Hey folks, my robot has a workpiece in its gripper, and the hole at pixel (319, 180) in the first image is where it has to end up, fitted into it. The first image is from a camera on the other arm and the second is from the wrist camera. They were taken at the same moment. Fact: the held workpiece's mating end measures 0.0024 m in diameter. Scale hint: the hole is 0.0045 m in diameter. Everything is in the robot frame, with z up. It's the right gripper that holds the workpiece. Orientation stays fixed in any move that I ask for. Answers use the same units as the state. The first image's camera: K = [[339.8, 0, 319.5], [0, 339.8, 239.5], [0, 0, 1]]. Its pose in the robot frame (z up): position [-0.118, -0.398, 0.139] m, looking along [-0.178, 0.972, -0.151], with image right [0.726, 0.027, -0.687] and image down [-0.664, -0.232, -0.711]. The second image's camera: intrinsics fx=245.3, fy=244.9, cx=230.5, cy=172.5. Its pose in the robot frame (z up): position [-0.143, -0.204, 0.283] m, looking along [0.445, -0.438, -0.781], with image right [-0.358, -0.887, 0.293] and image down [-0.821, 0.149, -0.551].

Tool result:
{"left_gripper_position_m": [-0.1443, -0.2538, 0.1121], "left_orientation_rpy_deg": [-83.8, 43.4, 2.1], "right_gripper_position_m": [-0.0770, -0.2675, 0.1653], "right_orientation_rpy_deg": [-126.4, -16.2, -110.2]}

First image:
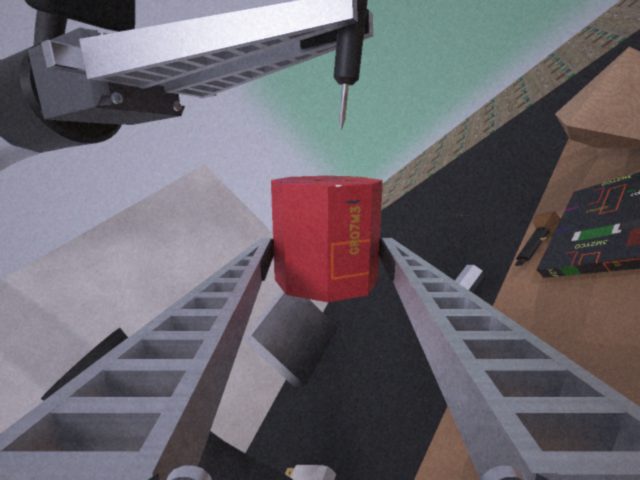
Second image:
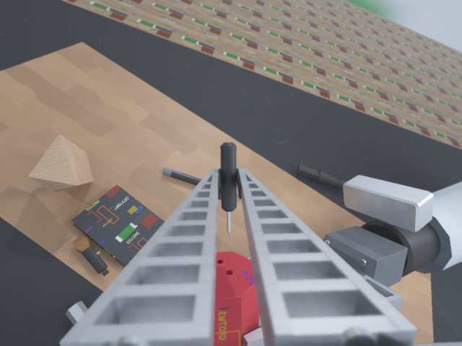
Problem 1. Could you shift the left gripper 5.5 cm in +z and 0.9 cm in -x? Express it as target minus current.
[-0.0090, 0.0000, 0.0550]
